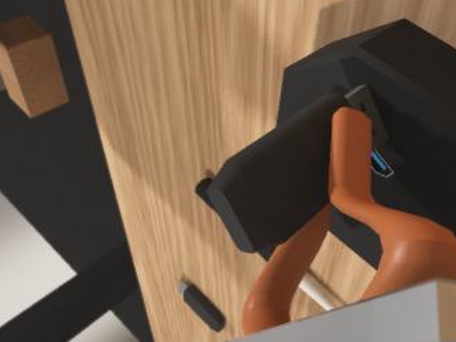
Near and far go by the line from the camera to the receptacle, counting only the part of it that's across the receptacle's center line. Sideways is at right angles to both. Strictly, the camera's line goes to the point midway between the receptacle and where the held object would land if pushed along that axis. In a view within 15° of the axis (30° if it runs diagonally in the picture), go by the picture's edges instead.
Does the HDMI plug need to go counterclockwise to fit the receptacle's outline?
Yes
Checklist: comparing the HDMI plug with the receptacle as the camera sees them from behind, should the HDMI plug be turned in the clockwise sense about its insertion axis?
No
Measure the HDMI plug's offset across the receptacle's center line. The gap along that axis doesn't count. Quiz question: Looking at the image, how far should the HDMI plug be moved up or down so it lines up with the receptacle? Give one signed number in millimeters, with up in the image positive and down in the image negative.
-7 mm
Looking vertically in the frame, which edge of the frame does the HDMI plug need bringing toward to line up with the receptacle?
The bottom edge
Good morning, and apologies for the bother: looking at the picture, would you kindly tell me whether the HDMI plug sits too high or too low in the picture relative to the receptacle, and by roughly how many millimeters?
Too high, by 7 mm
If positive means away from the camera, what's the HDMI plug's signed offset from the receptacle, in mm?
-10 mm
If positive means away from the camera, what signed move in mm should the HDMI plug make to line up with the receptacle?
+10 mm
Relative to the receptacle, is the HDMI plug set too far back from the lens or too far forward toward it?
Too far forward toward the lens, 10 mm.
